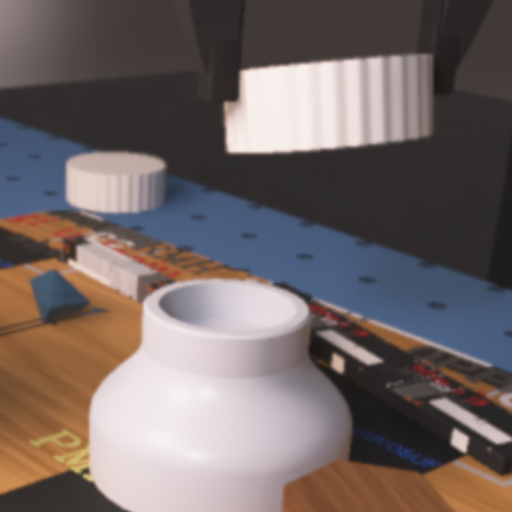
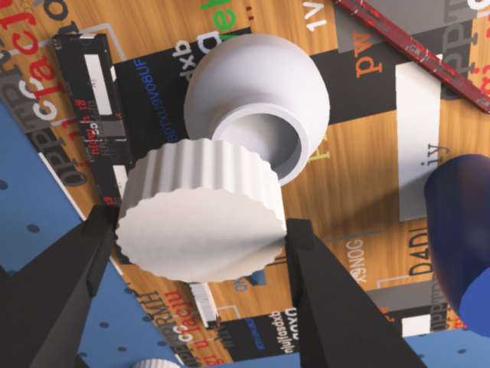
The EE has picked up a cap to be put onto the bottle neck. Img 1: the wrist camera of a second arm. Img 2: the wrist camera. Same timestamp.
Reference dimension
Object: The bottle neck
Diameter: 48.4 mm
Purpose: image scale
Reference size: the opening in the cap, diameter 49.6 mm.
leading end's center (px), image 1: (329, 142)
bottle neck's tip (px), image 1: (227, 305)
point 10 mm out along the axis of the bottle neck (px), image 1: (229, 271)
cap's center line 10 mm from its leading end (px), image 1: (327, 103)
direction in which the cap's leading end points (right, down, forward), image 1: [0.09, 0.95, 0.30]
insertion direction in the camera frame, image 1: [-0.03, 0.89, 0.46]
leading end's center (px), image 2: (204, 195)
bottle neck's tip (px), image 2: (259, 151)
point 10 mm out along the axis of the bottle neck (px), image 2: (260, 163)
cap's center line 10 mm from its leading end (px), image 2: (203, 218)
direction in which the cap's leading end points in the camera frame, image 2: [-0.05, -0.74, 0.67]
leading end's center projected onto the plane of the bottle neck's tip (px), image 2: (211, 131)
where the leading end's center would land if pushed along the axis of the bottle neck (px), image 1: (312, 308)
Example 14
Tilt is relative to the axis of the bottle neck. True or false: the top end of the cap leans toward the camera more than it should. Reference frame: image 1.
False
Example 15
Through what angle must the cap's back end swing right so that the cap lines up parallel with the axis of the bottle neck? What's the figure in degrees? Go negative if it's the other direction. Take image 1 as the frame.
8
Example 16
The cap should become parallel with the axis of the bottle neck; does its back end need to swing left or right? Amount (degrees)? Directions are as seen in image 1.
8 degrees right
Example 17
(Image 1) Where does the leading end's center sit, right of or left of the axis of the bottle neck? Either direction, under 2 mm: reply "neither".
right
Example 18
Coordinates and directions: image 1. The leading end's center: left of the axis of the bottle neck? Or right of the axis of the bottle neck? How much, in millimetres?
24.4 mm right
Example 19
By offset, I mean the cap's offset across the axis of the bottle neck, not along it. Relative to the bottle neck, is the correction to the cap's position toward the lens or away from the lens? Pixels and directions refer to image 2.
Away from the lens
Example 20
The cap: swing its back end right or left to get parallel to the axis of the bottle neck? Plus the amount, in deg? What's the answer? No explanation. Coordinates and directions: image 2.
2 degrees left
